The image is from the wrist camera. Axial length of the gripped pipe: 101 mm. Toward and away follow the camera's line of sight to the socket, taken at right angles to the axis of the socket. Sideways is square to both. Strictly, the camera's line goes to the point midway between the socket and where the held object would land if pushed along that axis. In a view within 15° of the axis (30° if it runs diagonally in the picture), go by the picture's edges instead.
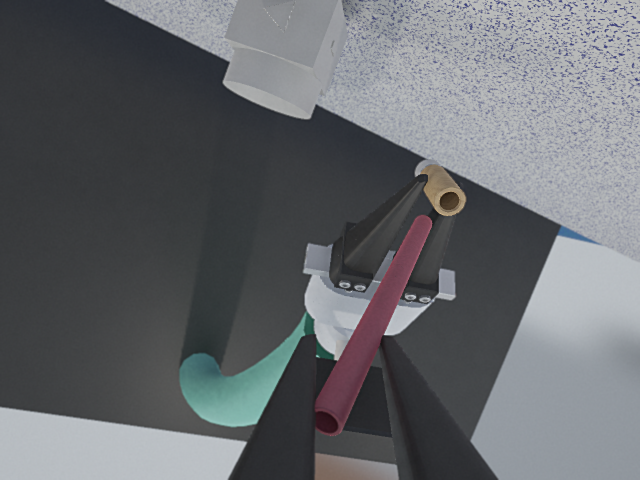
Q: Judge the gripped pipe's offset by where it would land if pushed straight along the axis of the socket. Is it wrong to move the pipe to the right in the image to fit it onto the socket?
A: No
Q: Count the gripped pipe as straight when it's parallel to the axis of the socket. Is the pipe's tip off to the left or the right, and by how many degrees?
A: The right, 17°
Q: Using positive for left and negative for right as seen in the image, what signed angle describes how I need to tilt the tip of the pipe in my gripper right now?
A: 17°
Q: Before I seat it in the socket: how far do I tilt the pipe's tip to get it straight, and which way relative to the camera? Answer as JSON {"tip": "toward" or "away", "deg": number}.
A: {"tip": "toward", "deg": 14}
